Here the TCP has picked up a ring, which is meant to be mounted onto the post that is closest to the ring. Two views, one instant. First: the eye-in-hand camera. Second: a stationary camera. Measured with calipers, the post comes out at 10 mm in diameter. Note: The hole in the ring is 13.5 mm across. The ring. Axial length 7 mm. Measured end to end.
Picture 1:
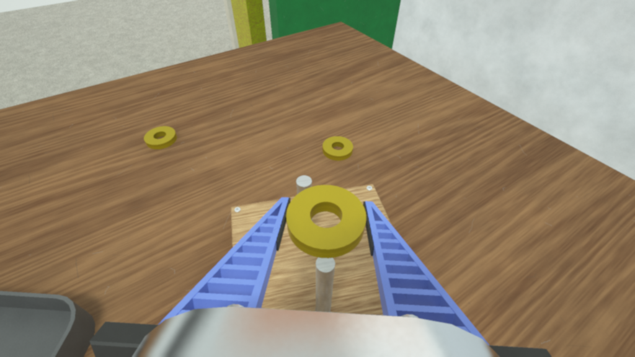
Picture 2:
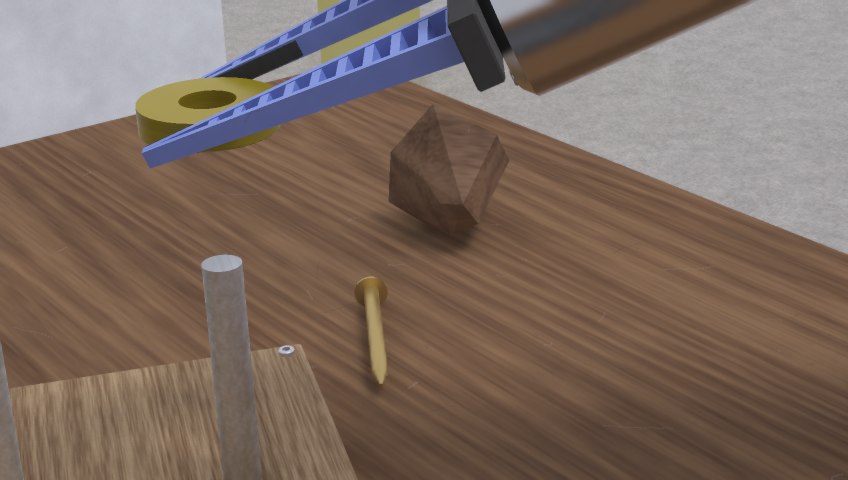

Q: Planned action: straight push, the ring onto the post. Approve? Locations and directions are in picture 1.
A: Yes. It's lined up and straight, so push it straight on.
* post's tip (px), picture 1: [325, 263]
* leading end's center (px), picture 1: [325, 224]
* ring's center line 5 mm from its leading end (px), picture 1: [326, 217]
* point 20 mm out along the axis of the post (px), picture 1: [326, 242]
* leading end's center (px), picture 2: [210, 127]
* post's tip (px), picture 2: [221, 263]
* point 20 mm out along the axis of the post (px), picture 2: [214, 187]
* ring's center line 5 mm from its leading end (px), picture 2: [208, 107]
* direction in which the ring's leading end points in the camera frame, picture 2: [0.03, 0.91, 0.41]
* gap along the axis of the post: 35.2 mm
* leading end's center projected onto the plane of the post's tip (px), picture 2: [223, 264]
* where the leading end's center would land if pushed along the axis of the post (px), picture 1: [324, 264]
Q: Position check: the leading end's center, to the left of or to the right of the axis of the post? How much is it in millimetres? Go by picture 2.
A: right, 0.4 mm
